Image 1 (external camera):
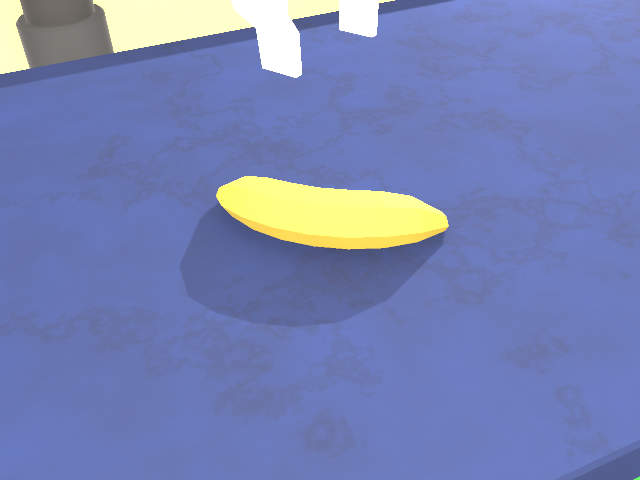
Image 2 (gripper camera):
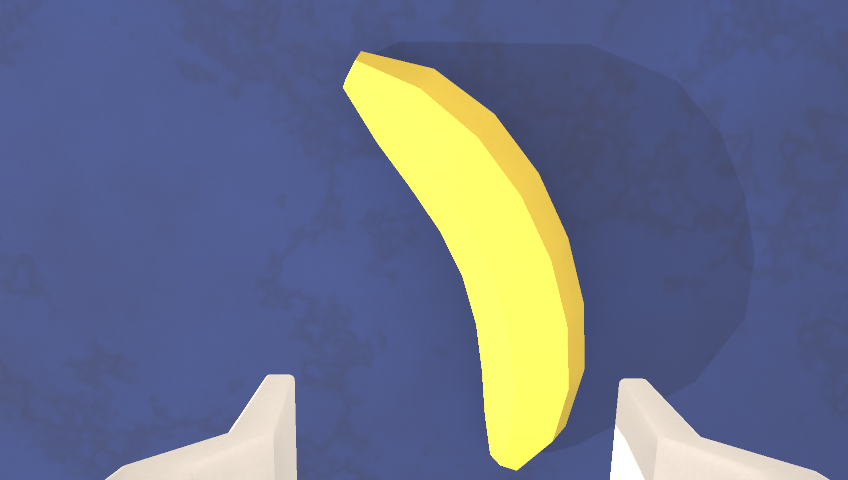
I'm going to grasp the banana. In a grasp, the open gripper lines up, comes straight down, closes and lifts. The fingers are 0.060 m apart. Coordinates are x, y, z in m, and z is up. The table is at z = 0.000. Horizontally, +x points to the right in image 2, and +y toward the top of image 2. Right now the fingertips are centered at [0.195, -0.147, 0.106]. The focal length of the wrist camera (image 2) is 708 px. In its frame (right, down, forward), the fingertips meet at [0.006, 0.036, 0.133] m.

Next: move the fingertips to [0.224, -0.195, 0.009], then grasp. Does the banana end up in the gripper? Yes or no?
Yes

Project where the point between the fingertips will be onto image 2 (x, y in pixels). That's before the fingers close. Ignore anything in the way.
[521, 417]

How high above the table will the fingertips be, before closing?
0.009 m

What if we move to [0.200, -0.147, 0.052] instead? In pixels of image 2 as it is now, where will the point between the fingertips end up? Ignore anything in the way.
[462, 330]

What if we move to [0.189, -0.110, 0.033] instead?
[418, 180]

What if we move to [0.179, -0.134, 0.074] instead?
[376, 312]
